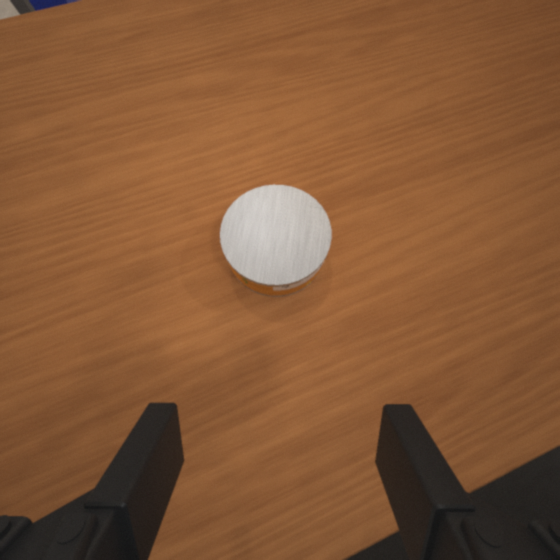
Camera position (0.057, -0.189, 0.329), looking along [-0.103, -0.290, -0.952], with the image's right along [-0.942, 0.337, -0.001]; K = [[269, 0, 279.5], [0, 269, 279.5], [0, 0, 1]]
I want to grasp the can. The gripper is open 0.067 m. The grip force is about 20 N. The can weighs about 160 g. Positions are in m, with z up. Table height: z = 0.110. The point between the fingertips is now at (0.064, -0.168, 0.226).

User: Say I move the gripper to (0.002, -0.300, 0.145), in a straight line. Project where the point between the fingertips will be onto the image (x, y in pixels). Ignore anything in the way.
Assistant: (298, 202)

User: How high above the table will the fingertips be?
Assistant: 0.035 m

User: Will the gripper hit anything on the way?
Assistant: Yes

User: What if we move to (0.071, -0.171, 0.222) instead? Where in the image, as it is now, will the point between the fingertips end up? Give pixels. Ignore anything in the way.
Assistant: (258, 430)

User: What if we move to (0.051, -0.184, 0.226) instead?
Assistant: (299, 375)

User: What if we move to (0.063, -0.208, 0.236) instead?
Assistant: (244, 317)

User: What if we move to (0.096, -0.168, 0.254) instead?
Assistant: (146, 518)

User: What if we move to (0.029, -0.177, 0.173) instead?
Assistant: (335, 369)

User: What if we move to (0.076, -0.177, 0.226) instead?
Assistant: (238, 421)

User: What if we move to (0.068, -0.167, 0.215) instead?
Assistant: (269, 434)

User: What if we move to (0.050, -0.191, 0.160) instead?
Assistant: (289, 359)
